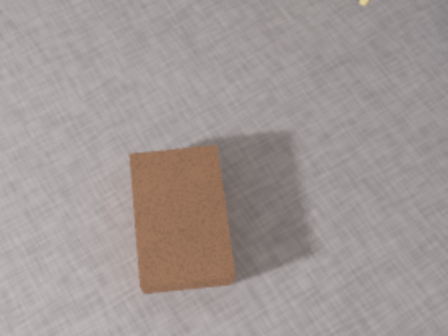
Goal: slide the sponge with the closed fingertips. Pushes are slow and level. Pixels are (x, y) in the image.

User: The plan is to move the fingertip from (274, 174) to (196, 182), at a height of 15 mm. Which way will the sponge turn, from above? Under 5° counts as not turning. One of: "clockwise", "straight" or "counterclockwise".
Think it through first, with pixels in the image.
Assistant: In the image, it goes mostly left.
The center of mass is at (180, 219).
The push's line passes above the center of mass.
Pushing left, above the center of mass, turns it counterclockwise.
Answer: counterclockwise
